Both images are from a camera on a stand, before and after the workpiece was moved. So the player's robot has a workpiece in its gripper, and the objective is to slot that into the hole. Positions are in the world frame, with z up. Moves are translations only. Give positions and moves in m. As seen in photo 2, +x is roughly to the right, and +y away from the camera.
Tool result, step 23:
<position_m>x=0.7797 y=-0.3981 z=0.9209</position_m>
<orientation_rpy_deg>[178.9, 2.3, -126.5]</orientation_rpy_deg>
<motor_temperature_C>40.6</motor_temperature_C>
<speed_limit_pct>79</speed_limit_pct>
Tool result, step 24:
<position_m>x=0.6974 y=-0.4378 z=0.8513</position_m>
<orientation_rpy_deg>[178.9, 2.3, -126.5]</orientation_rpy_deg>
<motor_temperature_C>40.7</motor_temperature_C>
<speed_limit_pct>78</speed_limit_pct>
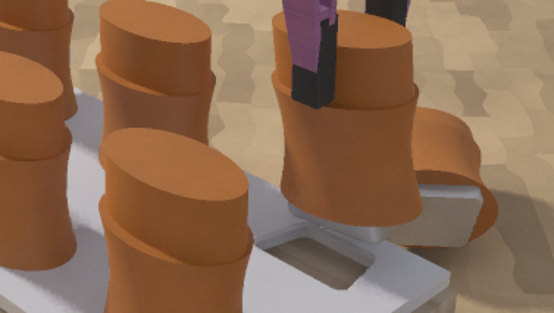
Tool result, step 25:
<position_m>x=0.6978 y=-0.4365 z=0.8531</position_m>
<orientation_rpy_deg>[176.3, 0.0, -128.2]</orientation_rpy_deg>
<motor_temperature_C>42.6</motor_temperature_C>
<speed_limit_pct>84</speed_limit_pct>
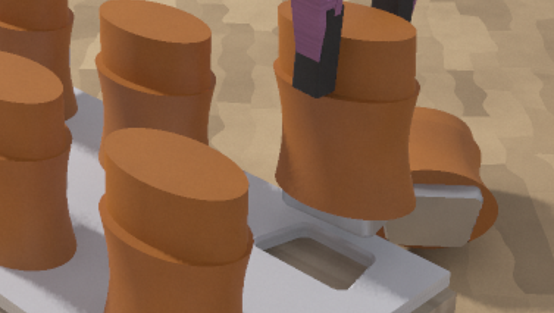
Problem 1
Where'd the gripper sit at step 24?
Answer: x=0.6974 y=-0.4378 z=0.8513

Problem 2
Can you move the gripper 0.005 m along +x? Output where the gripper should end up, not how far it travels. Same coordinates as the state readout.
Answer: x=0.7028 y=-0.4365 z=0.8531

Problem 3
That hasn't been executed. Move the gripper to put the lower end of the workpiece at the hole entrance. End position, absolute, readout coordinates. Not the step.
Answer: x=0.6912 y=-0.4448 z=0.8430
